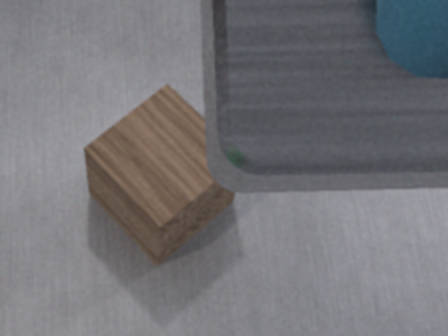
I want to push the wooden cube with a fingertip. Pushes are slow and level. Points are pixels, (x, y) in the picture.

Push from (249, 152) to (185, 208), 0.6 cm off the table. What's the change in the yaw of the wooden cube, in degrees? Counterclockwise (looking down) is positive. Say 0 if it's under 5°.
-20
